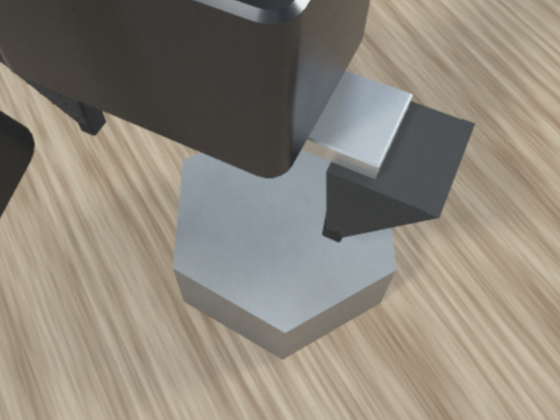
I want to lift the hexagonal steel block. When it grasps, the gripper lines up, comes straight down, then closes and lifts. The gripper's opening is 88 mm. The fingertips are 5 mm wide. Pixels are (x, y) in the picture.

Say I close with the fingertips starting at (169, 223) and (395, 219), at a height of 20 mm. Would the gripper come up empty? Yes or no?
No
